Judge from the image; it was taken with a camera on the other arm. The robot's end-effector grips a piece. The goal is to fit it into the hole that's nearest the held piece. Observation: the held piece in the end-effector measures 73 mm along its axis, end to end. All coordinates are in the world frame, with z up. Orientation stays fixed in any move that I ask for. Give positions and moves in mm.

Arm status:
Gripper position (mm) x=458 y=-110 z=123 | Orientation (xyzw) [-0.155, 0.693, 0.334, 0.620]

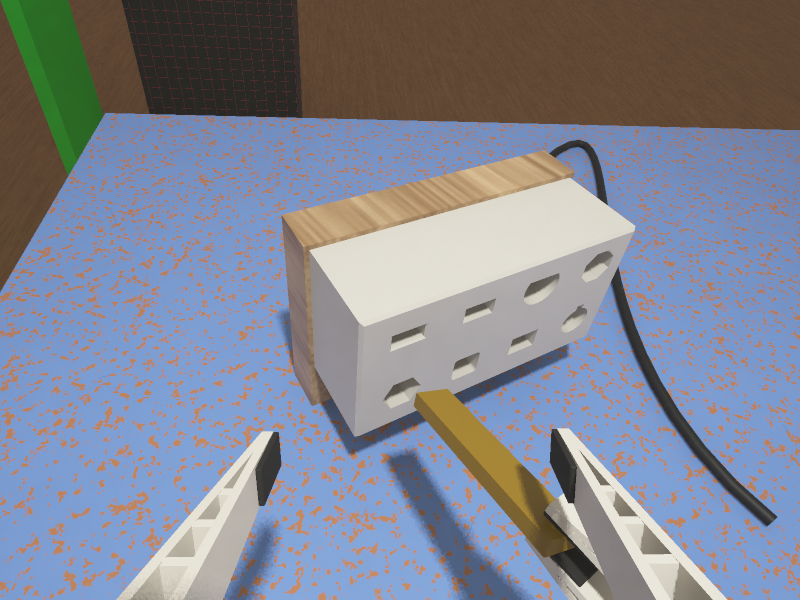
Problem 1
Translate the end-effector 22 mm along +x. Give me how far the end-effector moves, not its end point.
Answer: x=22 y=0 z=0
